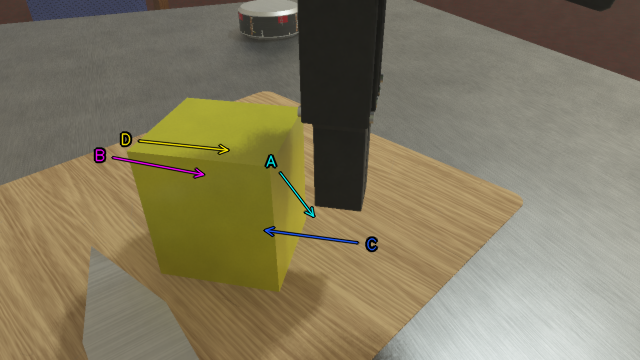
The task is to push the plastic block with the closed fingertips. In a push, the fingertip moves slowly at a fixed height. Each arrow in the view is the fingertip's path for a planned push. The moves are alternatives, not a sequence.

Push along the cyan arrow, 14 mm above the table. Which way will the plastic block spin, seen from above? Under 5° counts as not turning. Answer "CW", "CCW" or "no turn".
CW

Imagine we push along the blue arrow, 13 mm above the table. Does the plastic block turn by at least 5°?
No

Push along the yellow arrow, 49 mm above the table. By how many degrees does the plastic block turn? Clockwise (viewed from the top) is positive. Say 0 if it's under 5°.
19
